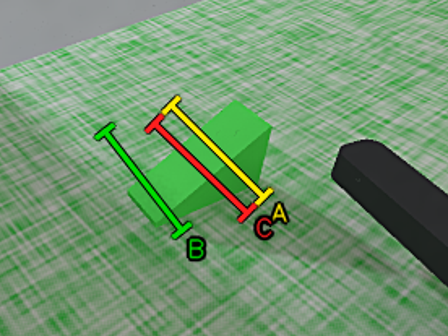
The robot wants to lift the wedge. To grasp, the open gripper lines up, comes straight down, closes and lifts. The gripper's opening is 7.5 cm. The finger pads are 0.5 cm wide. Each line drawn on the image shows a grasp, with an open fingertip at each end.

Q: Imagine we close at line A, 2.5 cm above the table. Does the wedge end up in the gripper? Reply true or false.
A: false
